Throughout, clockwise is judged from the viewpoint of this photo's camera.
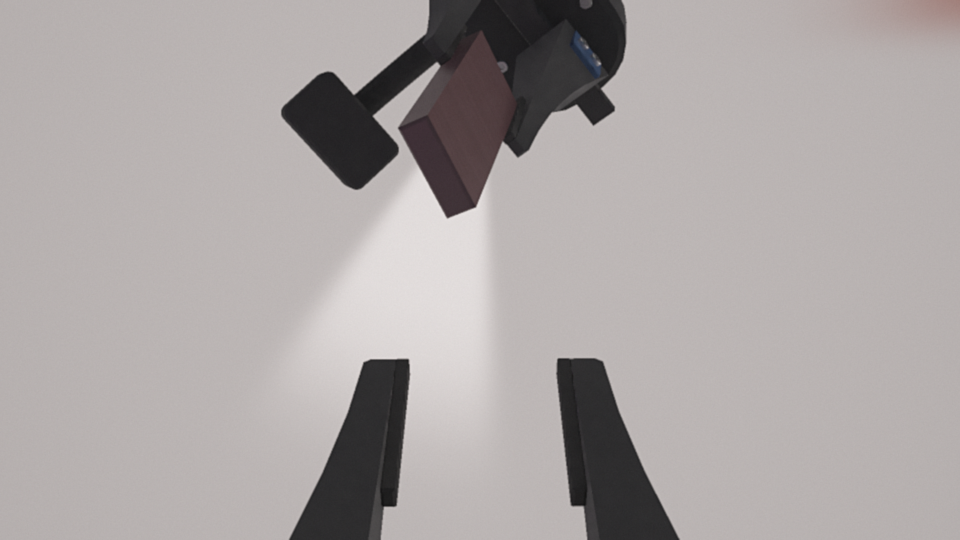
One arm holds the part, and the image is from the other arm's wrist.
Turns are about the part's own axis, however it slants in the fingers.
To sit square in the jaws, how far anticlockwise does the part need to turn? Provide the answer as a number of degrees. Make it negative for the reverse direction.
+13
